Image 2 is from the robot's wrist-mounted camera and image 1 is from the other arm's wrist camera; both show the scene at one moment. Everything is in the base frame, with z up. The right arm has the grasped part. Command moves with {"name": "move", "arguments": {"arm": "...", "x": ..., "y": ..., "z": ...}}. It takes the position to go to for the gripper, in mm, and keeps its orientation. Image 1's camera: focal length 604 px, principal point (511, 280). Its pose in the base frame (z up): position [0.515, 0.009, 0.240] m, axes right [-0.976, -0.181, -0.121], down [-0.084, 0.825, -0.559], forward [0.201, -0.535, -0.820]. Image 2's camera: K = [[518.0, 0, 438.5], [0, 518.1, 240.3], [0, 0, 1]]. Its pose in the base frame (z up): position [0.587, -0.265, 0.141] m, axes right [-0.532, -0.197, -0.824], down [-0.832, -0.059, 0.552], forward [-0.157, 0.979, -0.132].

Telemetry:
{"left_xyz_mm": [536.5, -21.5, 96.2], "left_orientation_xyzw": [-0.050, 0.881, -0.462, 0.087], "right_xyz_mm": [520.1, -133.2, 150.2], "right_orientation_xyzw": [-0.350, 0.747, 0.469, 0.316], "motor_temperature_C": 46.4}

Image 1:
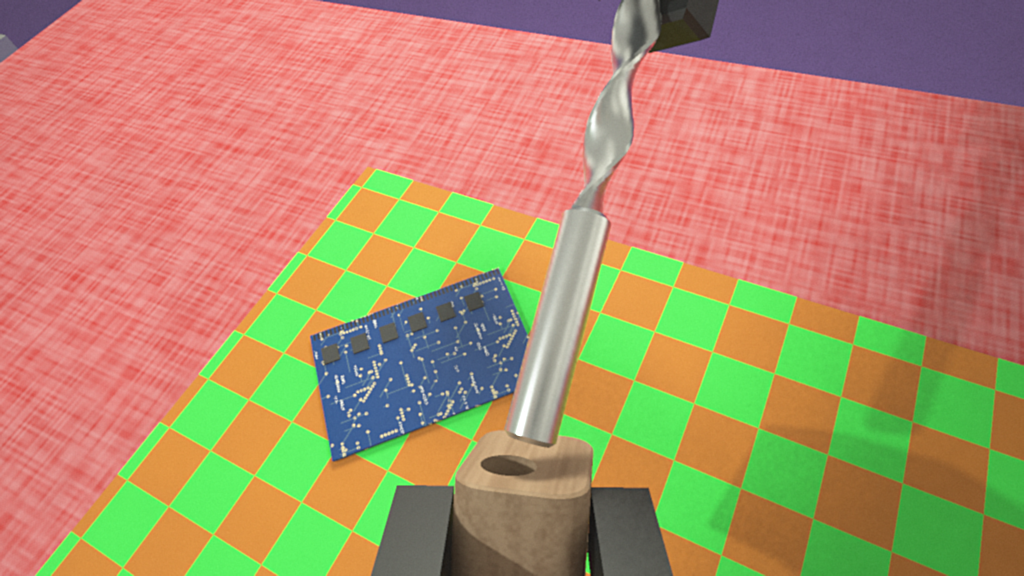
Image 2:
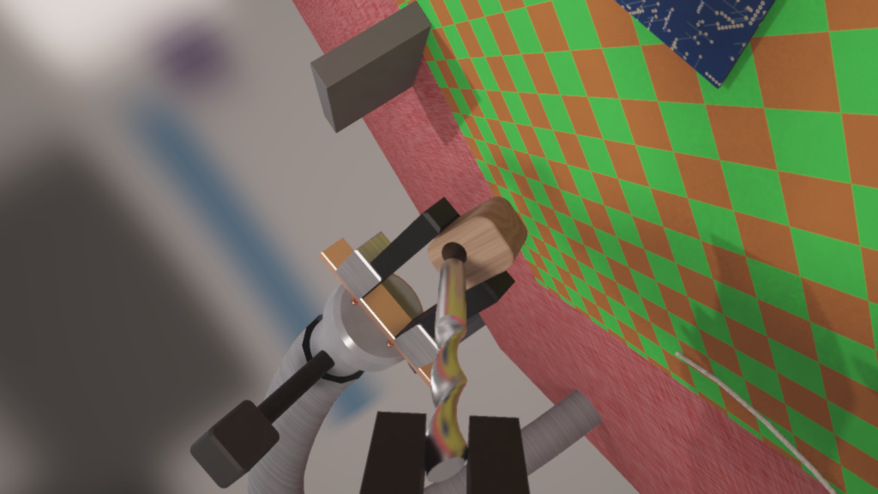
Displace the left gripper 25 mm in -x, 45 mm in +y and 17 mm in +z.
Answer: {"name": "move", "arguments": {"arm": "left", "x": 511.5, "y": 23.5, "z": 113.2}}
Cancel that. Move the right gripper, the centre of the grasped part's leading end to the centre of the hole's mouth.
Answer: {"name": "move", "arguments": {"arm": "right", "x": 524.4, "y": -128.9, "z": 145.5}}
